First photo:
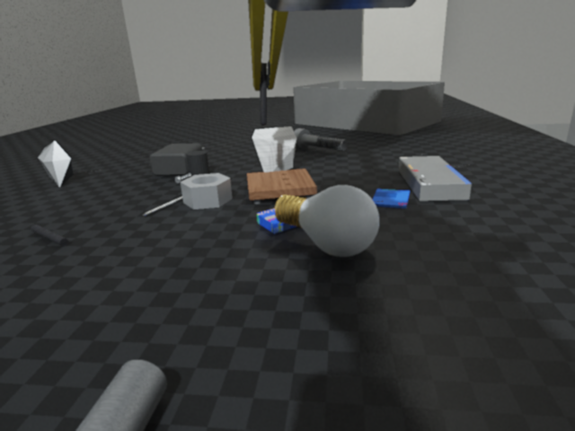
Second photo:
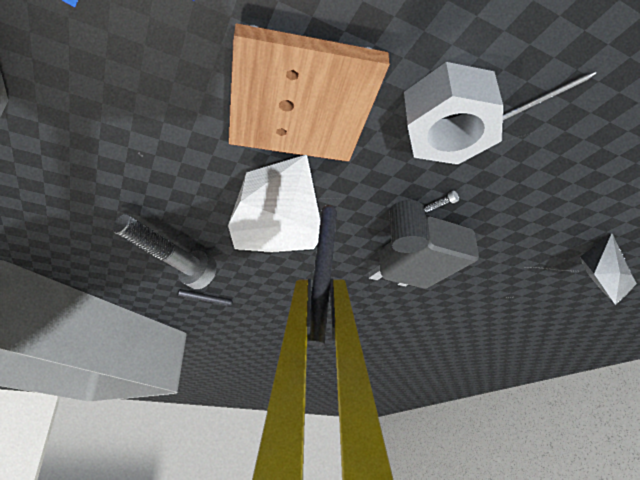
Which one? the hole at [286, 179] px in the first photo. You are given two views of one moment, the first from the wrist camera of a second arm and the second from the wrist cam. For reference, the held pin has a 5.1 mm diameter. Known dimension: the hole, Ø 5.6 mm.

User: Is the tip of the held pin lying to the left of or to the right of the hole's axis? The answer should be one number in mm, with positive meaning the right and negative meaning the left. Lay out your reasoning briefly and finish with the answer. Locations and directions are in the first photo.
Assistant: Tip at [263, 125], hole at [286, 179]
Gap along the axis ≈ 43.2 mm
Pushed straight in, it lands at [267, 182]
Its miss has a component of 18.8 px to the left
Scale that way ≈ 1.28 px/mm
Offset = 18.8 / 1.28 = 14.7 mm
Final answer: -14.7
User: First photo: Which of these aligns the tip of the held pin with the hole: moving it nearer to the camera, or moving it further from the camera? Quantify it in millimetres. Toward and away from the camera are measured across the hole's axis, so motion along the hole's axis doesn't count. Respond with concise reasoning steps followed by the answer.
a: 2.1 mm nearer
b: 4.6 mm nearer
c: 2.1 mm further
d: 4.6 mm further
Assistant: The first photo: tip at [263, 125], hole at [286, 179]
The second photo: tip at [329, 206], hole at [286, 105]
Let g be the gap along the axis, d the offset away from the first photo's camera, and s the offset to the right in the first photo
s ≈ -14.7 mm
In the first photo it looks 39.9 mm out along the axis: 0.96 g + 0.29 d + 0.01 s = 39.9
In the second photo it looks 28.7 mm out along the axis: 0.7 g + 0.7 d - 0.12 s = 28.7
Solving: g = 43.1 mm, d = -4.6 mm
Final answer: d
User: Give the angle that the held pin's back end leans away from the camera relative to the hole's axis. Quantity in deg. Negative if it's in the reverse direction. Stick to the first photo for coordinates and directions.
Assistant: 3
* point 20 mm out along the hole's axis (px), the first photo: [284, 154]
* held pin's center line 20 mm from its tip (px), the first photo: [263, 97]
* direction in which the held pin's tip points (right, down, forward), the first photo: [-0.02, 0.95, 0.32]
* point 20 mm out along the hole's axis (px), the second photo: [283, 148]
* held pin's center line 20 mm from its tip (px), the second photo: [323, 264]
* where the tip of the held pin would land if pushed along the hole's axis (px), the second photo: [329, 105]
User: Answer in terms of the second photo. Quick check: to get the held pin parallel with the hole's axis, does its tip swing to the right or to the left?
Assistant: left
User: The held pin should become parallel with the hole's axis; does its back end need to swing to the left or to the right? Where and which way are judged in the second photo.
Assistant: right
